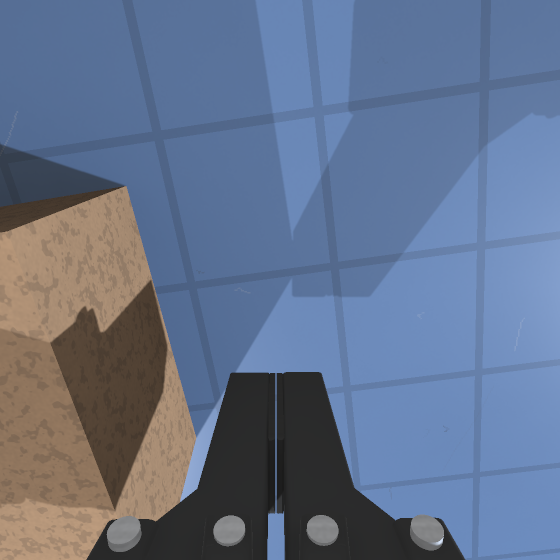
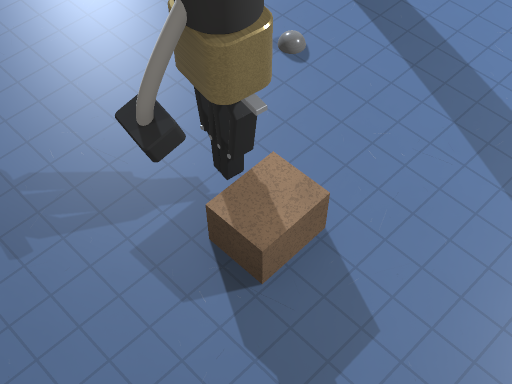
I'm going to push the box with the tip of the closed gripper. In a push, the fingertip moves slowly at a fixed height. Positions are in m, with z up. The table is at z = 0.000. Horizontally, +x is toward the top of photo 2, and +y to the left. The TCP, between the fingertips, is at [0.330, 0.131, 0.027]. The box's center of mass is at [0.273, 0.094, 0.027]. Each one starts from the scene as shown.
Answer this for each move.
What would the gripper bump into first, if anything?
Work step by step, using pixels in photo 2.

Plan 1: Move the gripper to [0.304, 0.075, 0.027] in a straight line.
Path of the gripper's tip: [228, 168] to [287, 189]
Height above the table: 0.027 m to 0.027 m
After 0.018 m, a finger hits the box at [262, 160].
Answer: The box

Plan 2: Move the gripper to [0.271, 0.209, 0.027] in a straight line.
Path of the gripper's tip: [228, 168] to [140, 218]
Height above the table: 0.027 m to 0.027 m
Nothing is in the way.
Answer: Nothing

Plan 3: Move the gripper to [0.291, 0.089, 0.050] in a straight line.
Path of the gripper's tip: [228, 168] to [272, 185]
Height above the table: 0.027 m to 0.050 m
After 0.021 m, a finger hits the box at [258, 163].
Answer: The box

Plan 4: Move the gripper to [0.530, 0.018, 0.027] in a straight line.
Path of the gripper's tip: [228, 168] to [331, 33]
Height above the table: 0.027 m to 0.027 m
Nothing is in the way.
Answer: Nothing
